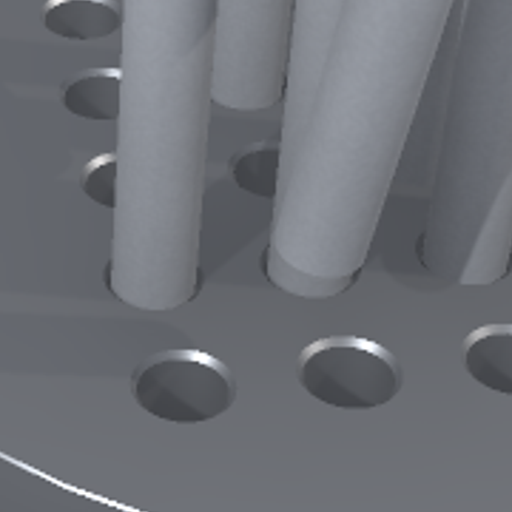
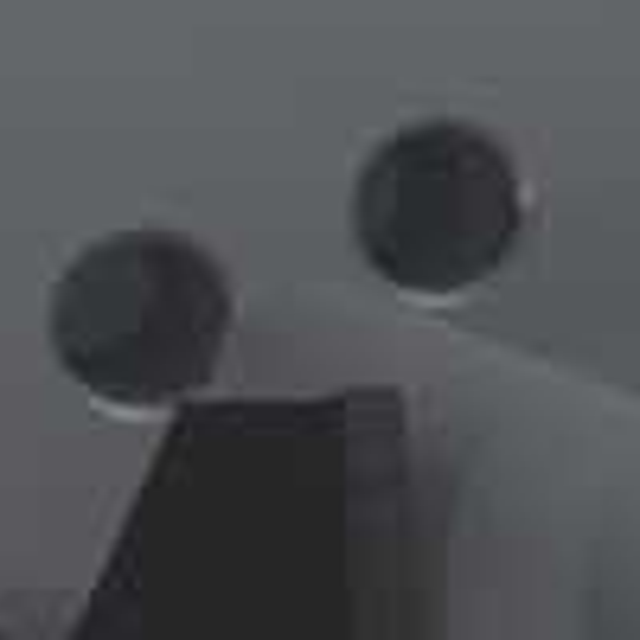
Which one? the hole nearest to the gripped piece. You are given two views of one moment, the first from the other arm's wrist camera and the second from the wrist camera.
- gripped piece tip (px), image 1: (319, 245)
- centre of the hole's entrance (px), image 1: (349, 372)
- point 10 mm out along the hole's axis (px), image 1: (358, 307)
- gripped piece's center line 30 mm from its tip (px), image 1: (387, 31)
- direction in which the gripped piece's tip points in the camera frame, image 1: [-0.10, 0.72, 0.69]
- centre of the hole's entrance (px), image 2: (148, 325)
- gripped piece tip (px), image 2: (312, 372)
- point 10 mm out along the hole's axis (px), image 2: (184, 347)
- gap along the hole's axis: 17.6 mm
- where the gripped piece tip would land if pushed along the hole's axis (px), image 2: (234, 333)
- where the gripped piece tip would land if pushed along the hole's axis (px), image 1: (304, 361)

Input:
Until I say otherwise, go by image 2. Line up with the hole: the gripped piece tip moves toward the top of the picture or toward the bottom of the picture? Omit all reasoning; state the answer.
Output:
up

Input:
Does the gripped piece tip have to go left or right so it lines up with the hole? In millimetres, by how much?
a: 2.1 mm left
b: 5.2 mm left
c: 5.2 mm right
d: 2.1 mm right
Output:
b

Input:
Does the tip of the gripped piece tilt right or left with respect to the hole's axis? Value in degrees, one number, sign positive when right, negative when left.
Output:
7.8

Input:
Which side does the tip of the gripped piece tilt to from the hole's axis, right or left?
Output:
right

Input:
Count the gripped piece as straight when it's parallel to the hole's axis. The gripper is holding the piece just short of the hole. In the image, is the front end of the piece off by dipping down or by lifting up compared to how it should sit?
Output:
down

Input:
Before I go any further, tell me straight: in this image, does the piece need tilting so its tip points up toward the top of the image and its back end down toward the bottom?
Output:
Yes

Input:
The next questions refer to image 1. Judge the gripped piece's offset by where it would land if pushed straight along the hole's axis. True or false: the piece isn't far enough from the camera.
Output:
False

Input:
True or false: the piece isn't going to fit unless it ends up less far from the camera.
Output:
True
